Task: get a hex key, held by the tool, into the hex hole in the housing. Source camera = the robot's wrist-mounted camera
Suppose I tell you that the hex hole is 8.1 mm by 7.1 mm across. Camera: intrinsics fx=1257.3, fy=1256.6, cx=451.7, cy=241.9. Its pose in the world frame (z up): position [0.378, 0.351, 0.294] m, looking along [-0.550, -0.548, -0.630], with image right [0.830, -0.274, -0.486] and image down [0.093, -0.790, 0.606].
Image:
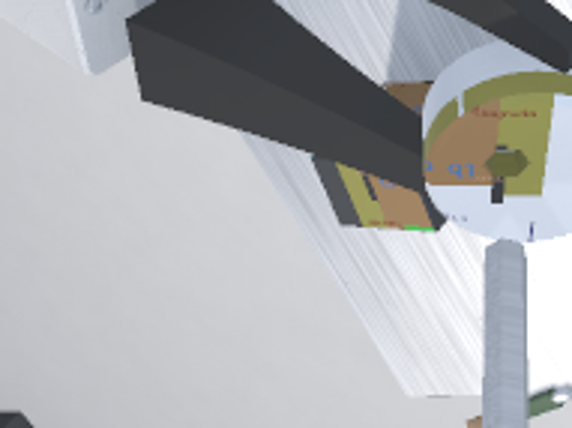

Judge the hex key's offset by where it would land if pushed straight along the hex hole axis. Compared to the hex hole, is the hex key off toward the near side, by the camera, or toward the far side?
Toward the far side, 1.8 mm.
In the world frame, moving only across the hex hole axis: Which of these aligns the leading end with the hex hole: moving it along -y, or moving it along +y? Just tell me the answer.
+y
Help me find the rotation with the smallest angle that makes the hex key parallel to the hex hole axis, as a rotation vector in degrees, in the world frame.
[1, 4, 1]
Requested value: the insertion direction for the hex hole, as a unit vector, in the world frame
[-0.46, 0.25, -0.85]
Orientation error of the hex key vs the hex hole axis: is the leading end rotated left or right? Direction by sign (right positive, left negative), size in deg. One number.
4
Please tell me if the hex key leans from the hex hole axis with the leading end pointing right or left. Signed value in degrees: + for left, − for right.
-4
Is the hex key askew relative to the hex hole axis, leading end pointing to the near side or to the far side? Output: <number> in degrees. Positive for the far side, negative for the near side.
0
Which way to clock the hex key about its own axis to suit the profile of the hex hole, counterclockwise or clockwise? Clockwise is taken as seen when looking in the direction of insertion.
counterclockwise
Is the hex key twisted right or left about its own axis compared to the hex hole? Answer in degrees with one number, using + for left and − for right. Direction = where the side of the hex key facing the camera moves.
-16
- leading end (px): (505, 250)
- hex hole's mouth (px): (507, 164)
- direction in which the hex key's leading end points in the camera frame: [0.03, -0.76, 0.64]
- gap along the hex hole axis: 18.4 mm
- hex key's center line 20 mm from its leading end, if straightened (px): (513, 344)
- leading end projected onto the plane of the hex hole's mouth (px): (498, 172)
